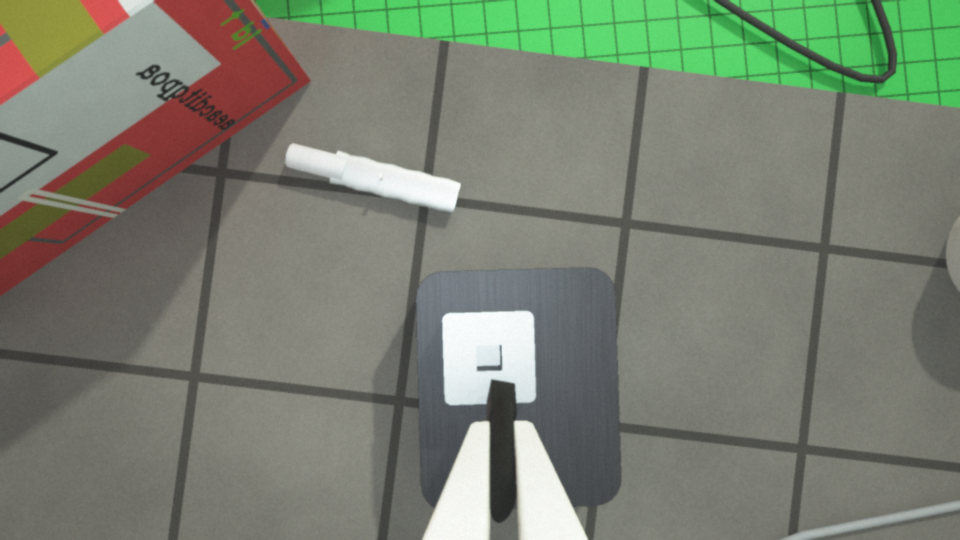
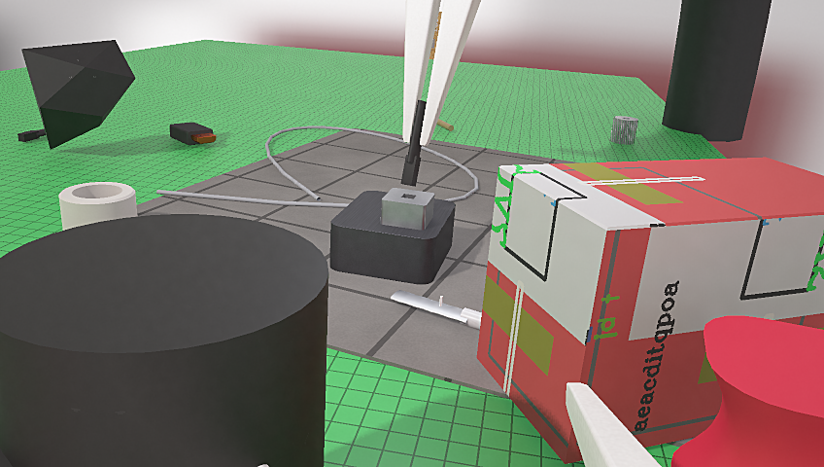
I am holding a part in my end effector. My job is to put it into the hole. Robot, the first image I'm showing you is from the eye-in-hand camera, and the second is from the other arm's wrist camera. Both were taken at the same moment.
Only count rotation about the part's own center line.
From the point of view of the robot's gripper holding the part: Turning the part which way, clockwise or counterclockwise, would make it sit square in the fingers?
counterclockwise
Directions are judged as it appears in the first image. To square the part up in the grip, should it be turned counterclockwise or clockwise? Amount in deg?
12° counterclockwise
